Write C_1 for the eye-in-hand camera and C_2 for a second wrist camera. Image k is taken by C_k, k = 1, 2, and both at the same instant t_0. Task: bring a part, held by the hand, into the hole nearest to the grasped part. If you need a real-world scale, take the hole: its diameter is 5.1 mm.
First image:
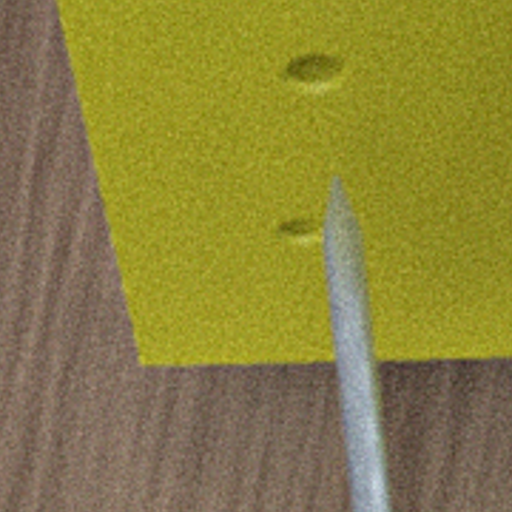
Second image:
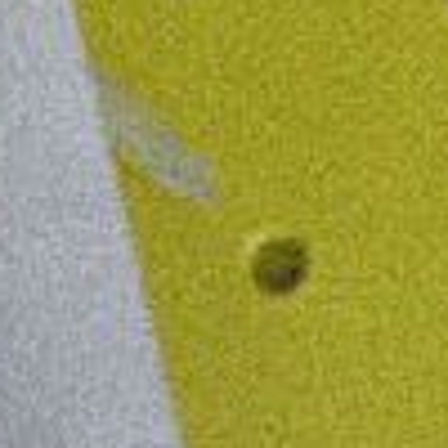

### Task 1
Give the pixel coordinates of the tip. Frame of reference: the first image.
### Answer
[335, 177]
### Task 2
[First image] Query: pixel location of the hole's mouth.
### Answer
[314, 74]
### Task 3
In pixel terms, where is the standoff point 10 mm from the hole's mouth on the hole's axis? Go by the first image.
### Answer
[316, 182]
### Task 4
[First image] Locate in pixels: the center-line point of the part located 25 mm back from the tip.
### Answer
[364, 439]
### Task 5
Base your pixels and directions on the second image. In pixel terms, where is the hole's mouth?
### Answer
[275, 261]
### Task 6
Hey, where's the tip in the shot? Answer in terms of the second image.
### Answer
[215, 199]
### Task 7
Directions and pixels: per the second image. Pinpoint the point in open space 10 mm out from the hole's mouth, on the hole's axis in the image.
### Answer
[241, 219]
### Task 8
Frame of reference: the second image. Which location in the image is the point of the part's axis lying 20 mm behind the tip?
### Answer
[115, 112]
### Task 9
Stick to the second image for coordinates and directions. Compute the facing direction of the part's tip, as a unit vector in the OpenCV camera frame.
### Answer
[0.51, 0.47, 0.72]
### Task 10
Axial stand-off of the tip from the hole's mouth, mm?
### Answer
7.8 mm
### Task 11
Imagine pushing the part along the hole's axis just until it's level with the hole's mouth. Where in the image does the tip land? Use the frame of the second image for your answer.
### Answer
[241, 232]
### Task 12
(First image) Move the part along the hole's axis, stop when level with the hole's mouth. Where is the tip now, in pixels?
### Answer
[334, 96]
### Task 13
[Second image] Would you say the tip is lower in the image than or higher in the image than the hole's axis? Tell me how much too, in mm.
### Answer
Higher, 3.2 mm
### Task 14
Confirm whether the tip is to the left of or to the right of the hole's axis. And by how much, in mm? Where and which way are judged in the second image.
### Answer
Left, 2.7 mm
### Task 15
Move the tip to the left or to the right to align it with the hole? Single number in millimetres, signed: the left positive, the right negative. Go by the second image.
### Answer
-2.7
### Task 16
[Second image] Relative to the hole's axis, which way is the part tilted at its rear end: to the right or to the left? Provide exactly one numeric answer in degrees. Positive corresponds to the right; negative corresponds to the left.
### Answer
-5
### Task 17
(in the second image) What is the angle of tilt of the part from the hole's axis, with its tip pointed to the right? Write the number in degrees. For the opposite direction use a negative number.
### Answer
5
